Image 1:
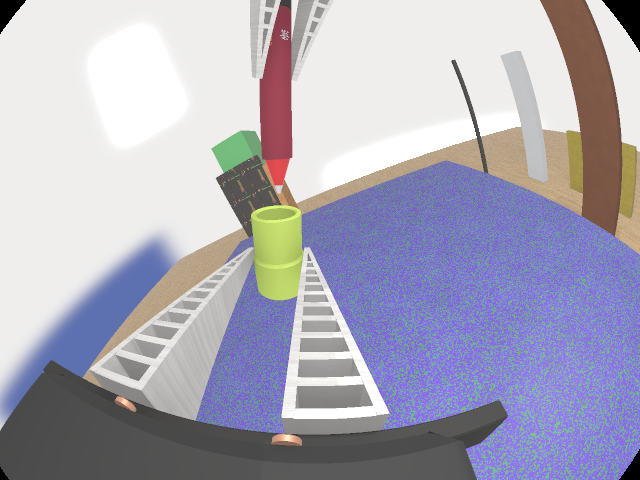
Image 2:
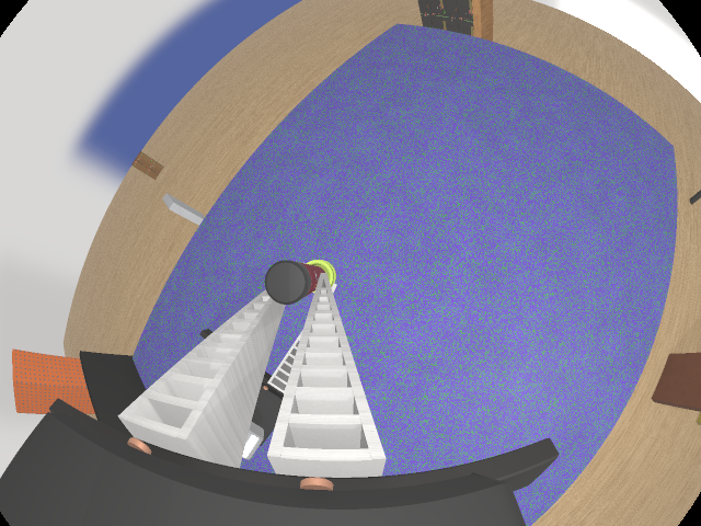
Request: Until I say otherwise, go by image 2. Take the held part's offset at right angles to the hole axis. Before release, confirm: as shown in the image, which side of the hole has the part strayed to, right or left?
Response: Right
